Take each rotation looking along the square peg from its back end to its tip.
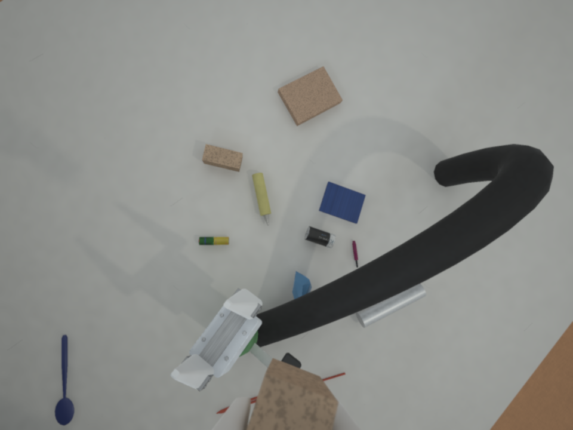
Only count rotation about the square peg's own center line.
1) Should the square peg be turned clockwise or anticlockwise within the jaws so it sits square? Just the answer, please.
Anticlockwise
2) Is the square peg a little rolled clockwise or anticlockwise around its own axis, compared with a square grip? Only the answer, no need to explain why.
Clockwise
